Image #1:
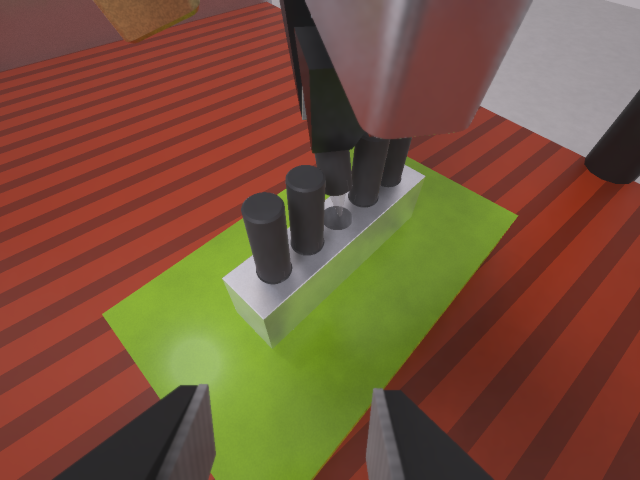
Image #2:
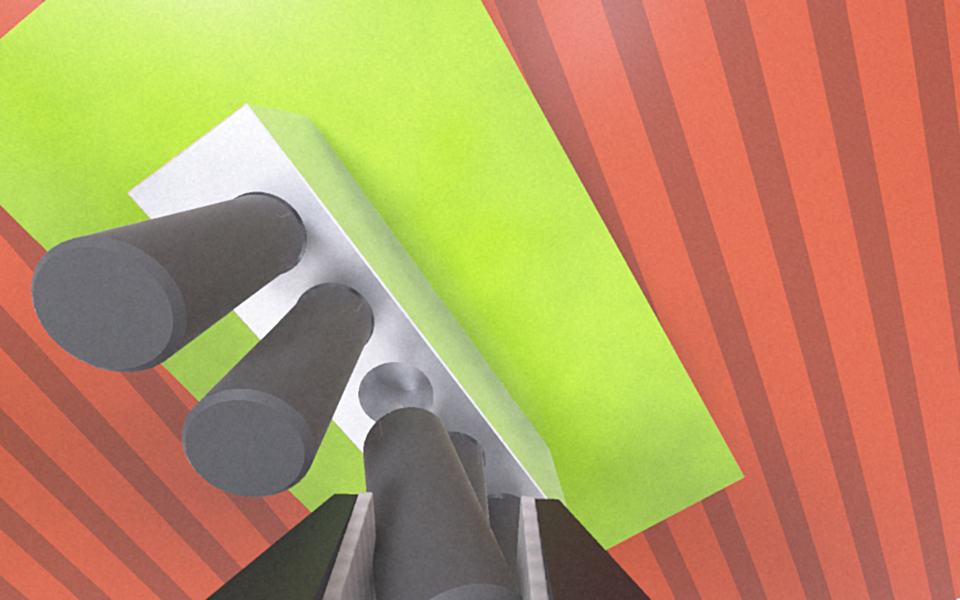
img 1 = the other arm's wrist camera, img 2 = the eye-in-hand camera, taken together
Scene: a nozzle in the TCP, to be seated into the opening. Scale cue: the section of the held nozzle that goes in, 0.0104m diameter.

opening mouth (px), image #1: [336, 217]
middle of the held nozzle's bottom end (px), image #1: [340, 215]
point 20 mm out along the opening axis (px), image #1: [338, 192]
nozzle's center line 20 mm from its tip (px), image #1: [336, 184]
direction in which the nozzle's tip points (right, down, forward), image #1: [0.15, 0.75, 0.64]
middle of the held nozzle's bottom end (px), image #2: [395, 405]
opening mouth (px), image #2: [396, 395]
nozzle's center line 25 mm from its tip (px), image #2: [411, 464]
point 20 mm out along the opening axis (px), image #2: [383, 448]
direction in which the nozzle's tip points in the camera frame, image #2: [-0.30, -0.20, 0.93]
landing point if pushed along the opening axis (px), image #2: [396, 402]
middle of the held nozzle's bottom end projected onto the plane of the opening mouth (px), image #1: [339, 217]
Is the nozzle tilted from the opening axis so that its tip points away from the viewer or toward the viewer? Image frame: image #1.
toward
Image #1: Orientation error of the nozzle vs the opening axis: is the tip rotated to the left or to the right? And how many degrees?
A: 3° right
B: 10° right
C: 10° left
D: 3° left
B
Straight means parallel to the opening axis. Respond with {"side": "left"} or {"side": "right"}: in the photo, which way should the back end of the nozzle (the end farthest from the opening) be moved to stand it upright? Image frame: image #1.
{"side": "right"}
